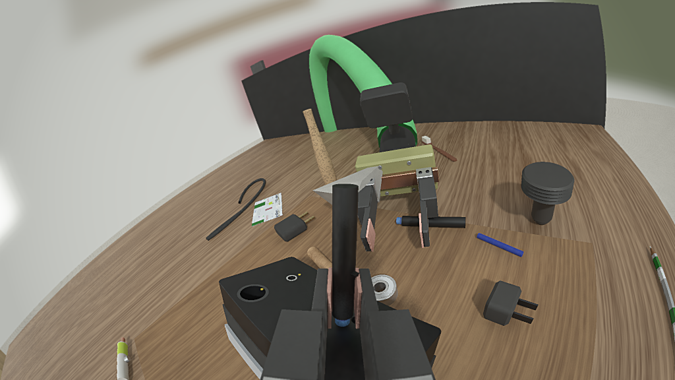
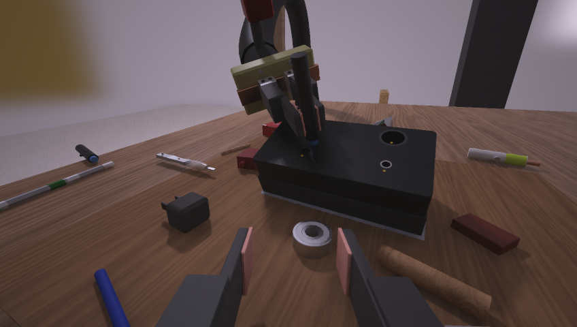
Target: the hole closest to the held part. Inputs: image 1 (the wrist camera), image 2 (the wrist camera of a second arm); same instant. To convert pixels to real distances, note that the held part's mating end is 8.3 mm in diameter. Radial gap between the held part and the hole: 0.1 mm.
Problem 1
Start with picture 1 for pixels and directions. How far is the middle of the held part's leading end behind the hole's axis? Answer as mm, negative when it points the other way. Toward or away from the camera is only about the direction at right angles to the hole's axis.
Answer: -4.8
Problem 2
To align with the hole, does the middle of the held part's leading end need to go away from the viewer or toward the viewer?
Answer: away
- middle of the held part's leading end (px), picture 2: (313, 142)
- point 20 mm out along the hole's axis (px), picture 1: (360, 292)
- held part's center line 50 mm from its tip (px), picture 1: (344, 244)
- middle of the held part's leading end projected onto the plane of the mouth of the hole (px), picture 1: (342, 324)
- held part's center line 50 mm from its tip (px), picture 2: (304, 92)
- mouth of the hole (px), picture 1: (358, 319)
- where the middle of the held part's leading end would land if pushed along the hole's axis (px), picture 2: (313, 144)
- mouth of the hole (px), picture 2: (305, 150)
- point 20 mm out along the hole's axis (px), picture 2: (302, 132)
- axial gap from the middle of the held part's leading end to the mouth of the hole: 1.7 mm
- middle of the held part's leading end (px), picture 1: (342, 322)
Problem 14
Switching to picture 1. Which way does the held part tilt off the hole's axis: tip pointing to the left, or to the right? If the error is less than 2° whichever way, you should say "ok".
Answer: ok
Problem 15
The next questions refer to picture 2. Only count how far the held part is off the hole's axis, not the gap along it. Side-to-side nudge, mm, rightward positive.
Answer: -8.3 mm
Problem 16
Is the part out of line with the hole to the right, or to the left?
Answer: right
